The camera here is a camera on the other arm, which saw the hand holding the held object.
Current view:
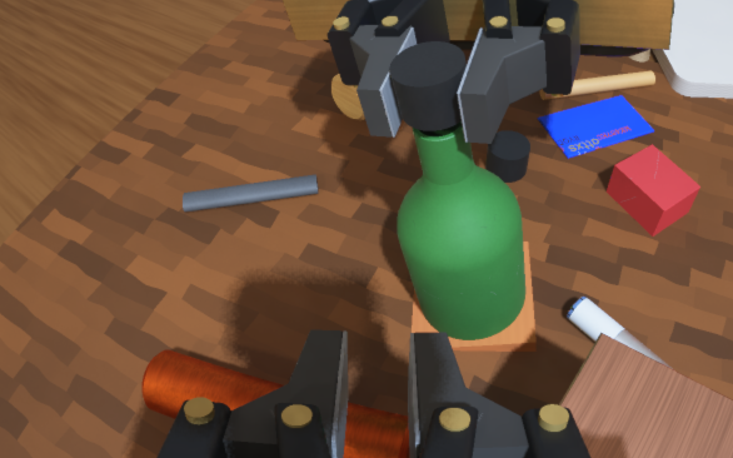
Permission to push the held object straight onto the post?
Yes. It's lined up and straight, so guide it straight on.
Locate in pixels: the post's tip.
(439, 121)
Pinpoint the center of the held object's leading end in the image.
(436, 107)
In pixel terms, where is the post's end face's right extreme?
(466, 115)
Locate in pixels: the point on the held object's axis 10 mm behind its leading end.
(430, 77)
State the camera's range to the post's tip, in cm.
16.0 cm
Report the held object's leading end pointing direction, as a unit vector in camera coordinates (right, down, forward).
[0.19, 0.69, 0.70]
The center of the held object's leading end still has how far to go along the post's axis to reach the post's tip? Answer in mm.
5 mm
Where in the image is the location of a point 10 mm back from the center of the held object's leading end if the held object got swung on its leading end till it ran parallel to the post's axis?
(430, 77)
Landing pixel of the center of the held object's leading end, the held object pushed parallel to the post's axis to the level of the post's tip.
(439, 121)
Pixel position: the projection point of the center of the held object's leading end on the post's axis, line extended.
(436, 107)
